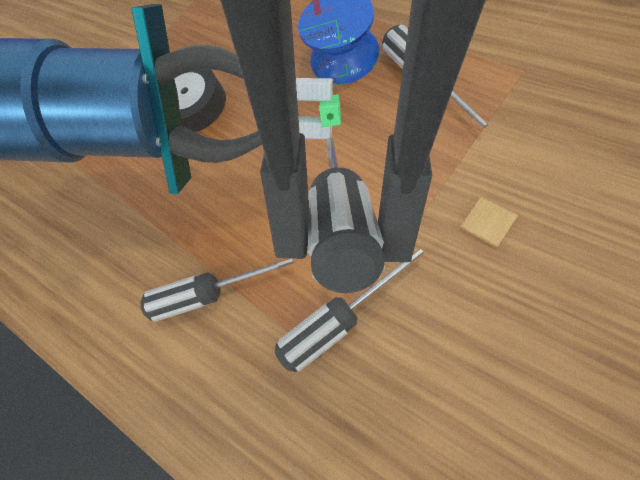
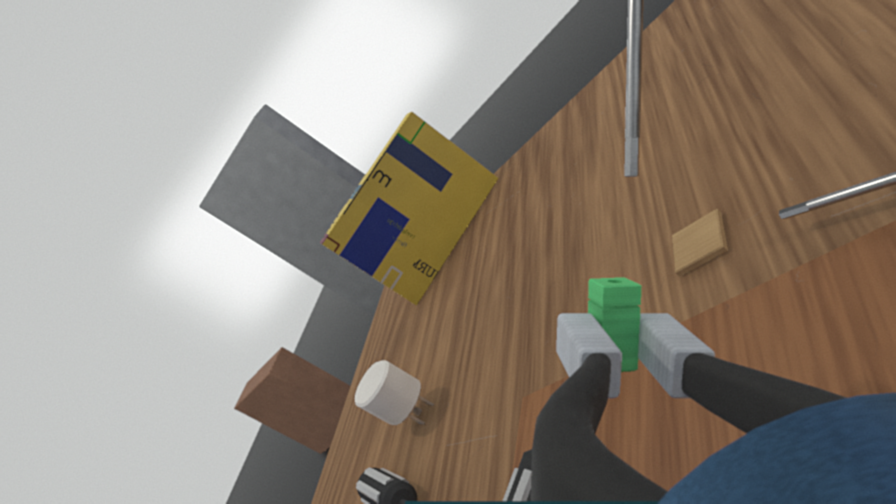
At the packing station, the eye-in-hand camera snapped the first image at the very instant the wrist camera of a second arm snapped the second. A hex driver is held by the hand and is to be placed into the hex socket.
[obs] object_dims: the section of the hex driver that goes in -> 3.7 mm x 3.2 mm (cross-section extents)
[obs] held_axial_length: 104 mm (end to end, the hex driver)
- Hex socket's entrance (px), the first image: [330, 116]
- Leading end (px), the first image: [329, 140]
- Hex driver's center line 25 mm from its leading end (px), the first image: [332, 160]
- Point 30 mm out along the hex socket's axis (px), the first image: [328, 134]
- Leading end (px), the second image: [631, 176]
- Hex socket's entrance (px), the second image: [614, 281]
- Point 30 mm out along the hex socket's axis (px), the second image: [619, 168]
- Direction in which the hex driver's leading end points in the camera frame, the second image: [0.00, 1.00, 0.09]
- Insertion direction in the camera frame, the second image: [0.01, 0.99, 0.16]
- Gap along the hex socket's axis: 27.8 mm
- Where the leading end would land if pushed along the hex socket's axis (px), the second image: [627, 280]
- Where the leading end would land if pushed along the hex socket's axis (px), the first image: [331, 123]

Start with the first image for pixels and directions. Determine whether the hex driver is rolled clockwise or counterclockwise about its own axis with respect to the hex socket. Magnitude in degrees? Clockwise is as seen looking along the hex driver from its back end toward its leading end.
Unclear from this view: probably between 13.0° clockwise and 20.0° counterclockwise. A closer look or another angle would help.

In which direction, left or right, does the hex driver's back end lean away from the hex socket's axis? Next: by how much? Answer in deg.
4.2° right

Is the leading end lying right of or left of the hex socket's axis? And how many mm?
0.7 mm right

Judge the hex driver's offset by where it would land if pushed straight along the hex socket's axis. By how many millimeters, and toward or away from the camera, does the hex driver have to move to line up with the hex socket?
3.5 mm toward the camera.

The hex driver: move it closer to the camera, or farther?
Closer

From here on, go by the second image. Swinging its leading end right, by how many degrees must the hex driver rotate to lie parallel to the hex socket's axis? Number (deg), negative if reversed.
-1.0

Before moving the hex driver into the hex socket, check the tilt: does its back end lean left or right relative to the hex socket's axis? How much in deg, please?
1.0° left
